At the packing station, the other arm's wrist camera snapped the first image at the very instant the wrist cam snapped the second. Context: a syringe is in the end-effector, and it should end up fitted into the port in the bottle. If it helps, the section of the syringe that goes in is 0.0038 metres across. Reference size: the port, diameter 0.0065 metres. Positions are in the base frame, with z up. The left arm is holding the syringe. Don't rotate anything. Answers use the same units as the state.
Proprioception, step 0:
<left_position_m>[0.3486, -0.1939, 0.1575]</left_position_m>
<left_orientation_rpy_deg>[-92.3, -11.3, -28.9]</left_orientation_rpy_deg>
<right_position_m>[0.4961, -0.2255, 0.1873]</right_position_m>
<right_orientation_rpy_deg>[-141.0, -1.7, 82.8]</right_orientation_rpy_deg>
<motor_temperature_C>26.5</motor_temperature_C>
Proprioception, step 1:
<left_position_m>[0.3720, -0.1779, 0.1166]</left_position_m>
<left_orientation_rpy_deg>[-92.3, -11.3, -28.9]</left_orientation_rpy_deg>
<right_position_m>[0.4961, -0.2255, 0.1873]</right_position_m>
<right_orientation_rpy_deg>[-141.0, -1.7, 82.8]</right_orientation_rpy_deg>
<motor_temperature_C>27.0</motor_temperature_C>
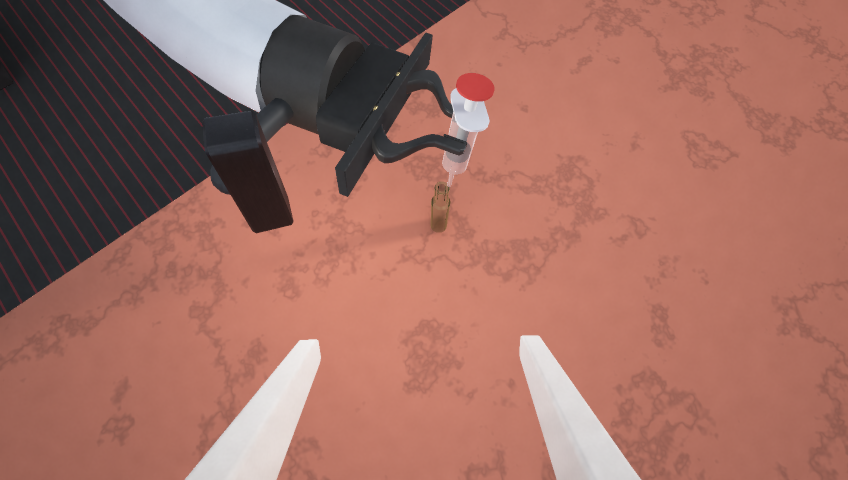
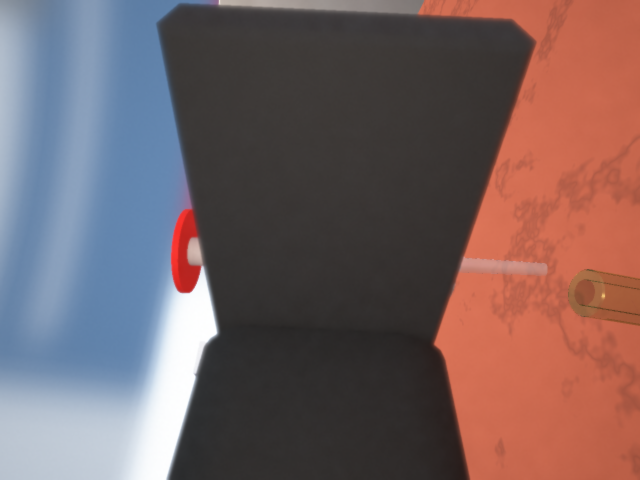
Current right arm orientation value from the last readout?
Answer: [-141.0, -1.7, 82.8]
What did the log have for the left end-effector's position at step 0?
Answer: [0.3486, -0.1939, 0.1575]
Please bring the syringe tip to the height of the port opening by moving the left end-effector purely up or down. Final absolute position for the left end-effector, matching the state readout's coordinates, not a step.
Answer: [0.3720, -0.1779, 0.1078]
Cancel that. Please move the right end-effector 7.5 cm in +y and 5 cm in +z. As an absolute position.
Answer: [0.4961, -0.1505, 0.2373]
